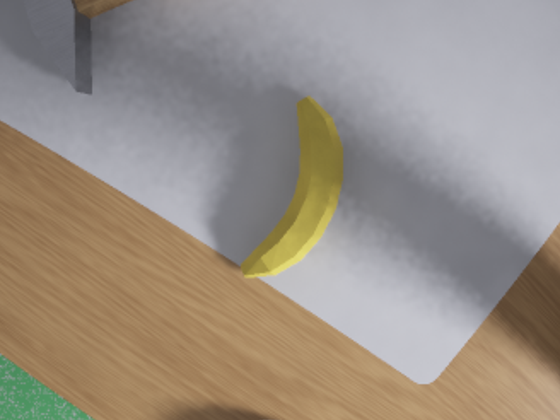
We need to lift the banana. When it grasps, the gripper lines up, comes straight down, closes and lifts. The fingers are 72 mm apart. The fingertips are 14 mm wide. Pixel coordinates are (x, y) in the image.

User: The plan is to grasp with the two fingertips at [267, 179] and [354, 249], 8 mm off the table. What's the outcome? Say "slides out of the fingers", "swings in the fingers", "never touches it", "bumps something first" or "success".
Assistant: success
